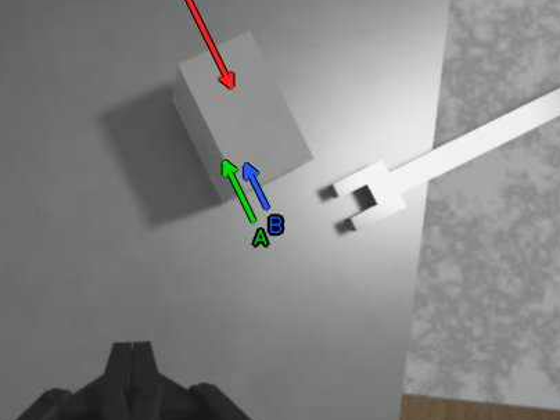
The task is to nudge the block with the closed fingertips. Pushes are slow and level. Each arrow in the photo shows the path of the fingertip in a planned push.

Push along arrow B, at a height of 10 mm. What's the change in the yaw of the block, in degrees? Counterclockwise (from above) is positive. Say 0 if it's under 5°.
0
